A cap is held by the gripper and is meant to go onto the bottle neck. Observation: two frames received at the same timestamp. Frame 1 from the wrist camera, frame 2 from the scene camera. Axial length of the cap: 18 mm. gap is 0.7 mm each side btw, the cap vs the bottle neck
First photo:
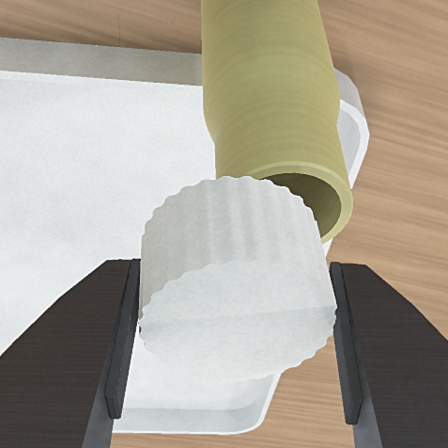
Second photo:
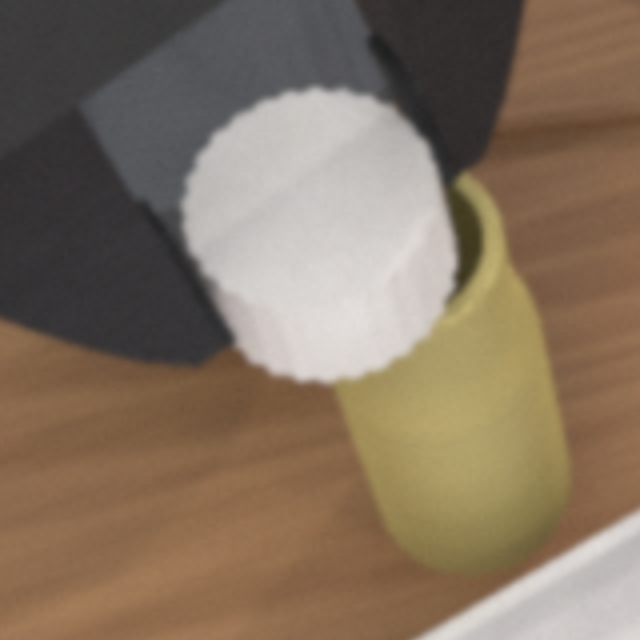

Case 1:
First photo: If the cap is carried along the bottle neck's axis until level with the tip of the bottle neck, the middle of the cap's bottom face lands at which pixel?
[228, 216]

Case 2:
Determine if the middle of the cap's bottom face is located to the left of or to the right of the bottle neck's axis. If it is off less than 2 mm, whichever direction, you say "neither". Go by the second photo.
left

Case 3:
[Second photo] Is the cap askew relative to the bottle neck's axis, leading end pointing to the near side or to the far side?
near side

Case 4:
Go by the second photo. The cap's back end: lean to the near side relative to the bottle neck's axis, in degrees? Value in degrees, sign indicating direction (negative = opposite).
-4

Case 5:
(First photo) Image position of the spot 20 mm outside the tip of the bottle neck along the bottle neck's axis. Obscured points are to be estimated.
[297, 306]

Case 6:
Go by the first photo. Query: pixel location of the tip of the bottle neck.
[285, 214]

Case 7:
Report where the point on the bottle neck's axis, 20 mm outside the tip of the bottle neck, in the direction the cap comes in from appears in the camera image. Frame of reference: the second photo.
[384, 173]

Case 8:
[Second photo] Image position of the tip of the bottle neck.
[405, 244]

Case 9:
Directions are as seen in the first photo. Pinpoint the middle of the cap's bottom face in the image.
[230, 244]

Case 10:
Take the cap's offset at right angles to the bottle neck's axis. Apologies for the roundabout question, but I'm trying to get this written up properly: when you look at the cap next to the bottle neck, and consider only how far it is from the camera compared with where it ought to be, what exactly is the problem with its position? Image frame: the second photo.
It's too close to the camera

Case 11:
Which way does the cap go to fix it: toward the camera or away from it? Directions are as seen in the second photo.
Away from the camera, 4 mm.

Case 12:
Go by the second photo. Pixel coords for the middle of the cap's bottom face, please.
[333, 270]

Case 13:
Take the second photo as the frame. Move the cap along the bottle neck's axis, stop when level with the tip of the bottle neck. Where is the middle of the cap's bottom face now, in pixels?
[340, 292]

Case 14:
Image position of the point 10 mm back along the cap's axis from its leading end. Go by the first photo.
[234, 288]
